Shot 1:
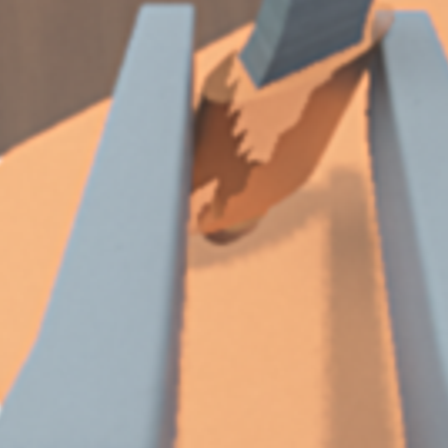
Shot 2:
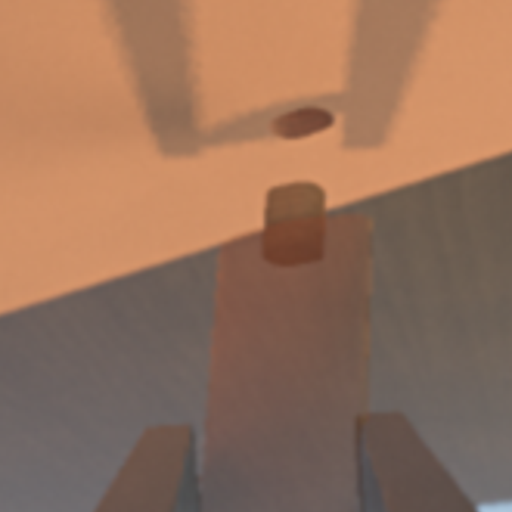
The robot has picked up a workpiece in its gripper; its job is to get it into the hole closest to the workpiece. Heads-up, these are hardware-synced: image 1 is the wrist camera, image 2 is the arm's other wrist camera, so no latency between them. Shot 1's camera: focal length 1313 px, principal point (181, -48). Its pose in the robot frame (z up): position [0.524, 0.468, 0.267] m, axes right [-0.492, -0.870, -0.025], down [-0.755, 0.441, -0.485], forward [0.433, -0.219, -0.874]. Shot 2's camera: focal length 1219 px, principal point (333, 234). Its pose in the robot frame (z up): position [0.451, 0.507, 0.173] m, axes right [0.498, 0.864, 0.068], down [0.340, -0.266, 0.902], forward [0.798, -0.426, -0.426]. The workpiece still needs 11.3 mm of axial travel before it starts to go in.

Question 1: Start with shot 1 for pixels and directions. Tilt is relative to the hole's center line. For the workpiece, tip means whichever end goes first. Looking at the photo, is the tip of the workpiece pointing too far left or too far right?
It's pointing too far left.
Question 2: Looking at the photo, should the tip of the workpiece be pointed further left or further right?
It should be pointed further right.
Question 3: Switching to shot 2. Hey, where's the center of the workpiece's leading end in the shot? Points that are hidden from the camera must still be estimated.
(296, 193)
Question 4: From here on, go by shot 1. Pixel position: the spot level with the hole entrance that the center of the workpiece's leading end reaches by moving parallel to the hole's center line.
(238, 232)
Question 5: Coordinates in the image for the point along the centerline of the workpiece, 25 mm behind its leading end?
(265, 139)
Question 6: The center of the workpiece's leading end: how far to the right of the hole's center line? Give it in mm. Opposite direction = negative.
1.3
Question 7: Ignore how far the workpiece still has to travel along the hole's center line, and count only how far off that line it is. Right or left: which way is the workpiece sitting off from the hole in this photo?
right
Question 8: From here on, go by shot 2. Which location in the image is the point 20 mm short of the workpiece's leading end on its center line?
(287, 342)
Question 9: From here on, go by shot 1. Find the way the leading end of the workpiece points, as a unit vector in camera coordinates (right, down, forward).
[-0.08, 0.47, 0.88]
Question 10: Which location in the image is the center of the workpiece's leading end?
(239, 206)
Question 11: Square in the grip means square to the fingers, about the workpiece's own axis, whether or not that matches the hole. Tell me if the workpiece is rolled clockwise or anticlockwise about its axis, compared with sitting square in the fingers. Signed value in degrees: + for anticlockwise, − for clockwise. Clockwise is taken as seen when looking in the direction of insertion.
29
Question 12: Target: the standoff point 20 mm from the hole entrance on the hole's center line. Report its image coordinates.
(229, 168)
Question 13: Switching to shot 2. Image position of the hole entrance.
(301, 123)
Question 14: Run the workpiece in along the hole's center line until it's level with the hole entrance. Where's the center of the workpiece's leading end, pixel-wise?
(291, 115)
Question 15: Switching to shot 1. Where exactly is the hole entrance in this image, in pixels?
(228, 217)
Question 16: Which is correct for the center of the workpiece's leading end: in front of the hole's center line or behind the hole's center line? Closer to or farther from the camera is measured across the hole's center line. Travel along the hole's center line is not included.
in front
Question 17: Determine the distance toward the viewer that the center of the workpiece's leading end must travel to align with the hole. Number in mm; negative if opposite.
-2.1
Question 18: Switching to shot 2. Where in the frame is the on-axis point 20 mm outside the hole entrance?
(310, 263)
